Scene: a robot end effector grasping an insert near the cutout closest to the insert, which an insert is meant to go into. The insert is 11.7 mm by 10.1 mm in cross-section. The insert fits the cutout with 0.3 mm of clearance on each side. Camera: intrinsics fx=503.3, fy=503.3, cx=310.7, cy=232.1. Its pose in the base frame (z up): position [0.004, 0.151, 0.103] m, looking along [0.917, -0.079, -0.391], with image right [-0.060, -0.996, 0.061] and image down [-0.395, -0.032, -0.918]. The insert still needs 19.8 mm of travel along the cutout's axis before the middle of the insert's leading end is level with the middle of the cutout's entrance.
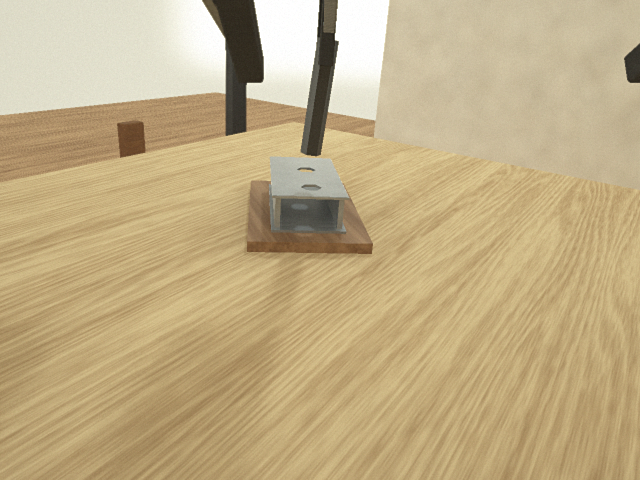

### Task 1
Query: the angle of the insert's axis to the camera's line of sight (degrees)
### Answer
76 degrees
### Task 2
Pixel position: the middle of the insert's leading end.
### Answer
(310, 153)
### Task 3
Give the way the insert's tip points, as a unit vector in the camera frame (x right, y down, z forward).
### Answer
[-0.15, 0.91, 0.38]
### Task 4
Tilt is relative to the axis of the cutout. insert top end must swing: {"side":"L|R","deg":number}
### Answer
{"side":"L","deg":5}
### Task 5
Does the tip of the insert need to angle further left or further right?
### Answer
Further right
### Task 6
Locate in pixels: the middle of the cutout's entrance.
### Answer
(311, 187)
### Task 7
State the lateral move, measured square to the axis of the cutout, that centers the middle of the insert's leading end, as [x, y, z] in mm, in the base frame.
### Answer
[0.0, -1.6, 0.0]
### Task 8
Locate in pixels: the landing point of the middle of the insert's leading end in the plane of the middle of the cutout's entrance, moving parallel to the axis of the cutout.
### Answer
(308, 187)
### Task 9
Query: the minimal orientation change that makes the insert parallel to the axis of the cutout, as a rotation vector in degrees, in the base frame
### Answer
[-5, 0, 0]
